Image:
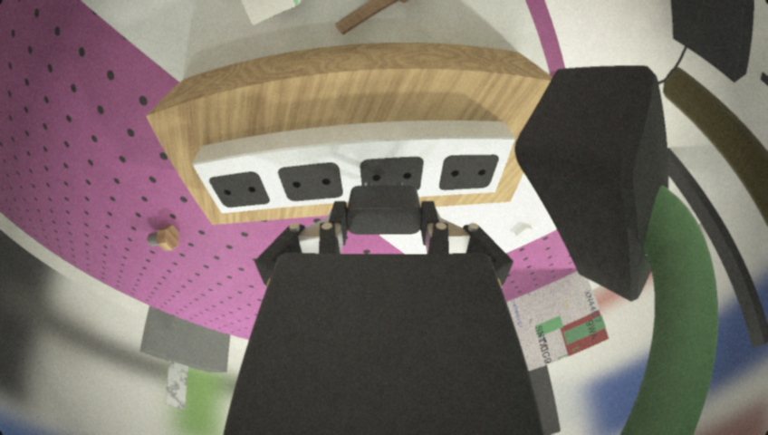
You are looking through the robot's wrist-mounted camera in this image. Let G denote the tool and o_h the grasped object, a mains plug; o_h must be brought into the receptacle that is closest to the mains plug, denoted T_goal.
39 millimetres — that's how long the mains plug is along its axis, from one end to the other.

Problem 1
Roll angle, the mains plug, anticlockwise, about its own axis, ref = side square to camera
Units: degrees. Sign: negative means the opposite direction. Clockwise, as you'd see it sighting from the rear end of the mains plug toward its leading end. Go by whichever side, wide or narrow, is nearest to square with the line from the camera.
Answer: 0
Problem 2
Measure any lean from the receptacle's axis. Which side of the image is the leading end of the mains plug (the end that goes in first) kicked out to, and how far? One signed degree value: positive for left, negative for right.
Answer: -3°
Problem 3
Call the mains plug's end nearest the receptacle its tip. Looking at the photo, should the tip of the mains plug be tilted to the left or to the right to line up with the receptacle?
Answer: To the left.
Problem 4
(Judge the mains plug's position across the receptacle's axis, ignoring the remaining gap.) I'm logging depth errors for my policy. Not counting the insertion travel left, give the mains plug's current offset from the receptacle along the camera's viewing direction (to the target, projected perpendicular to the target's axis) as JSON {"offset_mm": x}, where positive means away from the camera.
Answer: {"offset_mm": 1.6}
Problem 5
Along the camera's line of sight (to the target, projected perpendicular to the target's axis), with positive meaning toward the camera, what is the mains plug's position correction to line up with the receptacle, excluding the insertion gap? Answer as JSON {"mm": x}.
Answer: {"mm": 1.6}
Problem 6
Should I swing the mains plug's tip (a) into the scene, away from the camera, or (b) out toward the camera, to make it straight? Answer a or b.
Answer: b
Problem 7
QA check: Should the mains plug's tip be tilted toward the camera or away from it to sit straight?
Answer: The tip should be tilted 16° toward the camera.
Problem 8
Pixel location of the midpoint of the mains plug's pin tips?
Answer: [384, 184]
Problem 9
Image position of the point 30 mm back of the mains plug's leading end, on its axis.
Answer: [384, 212]
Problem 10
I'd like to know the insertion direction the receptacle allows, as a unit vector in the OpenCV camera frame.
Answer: [-0.09, -0.78, 0.62]
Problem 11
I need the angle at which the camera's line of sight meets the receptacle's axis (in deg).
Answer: 43°
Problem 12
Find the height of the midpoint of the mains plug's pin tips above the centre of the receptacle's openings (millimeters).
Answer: 3.9 mm
